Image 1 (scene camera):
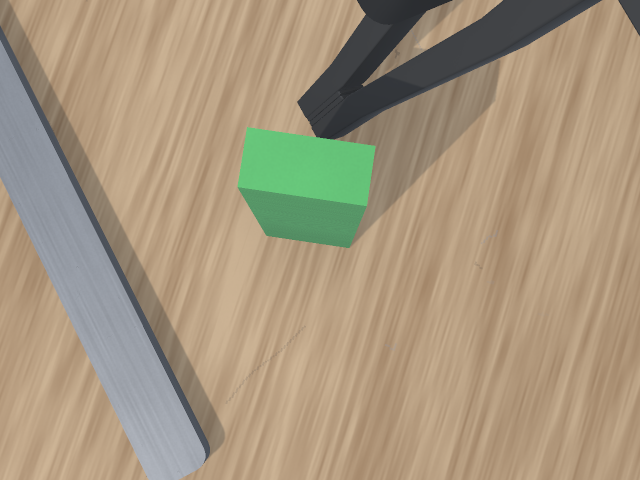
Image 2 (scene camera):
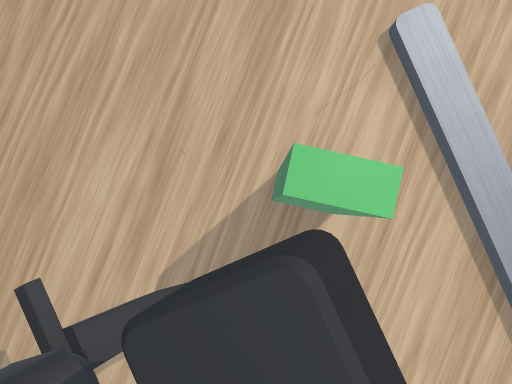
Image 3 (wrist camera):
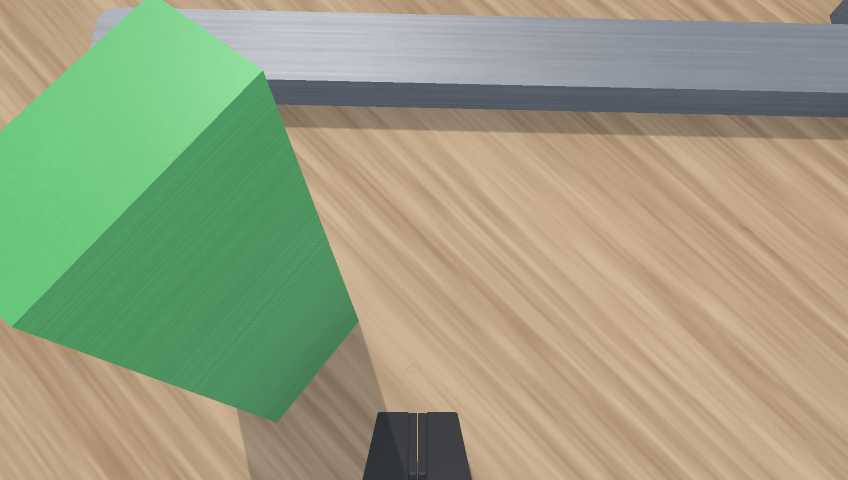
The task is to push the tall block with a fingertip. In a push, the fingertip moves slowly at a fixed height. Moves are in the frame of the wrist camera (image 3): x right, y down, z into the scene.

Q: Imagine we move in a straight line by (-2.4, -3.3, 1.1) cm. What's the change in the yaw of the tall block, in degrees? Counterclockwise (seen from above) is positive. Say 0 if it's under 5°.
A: 25

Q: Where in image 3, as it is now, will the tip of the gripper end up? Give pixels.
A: (324, 299)

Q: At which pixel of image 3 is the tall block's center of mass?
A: (240, 296)
